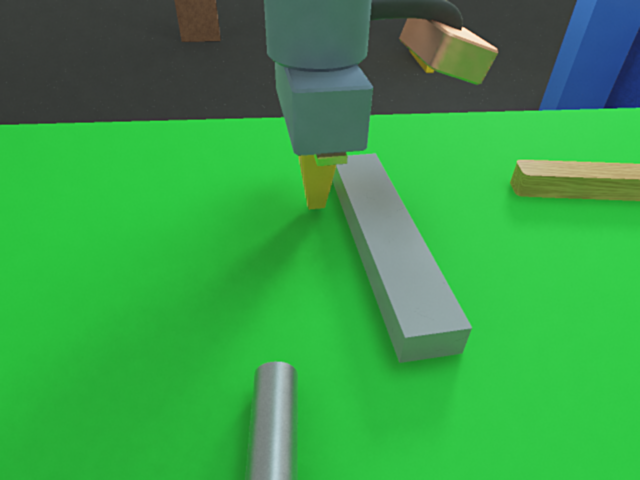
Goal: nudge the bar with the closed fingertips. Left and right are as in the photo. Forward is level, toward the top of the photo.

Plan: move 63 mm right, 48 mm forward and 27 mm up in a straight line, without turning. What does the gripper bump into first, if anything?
The bar
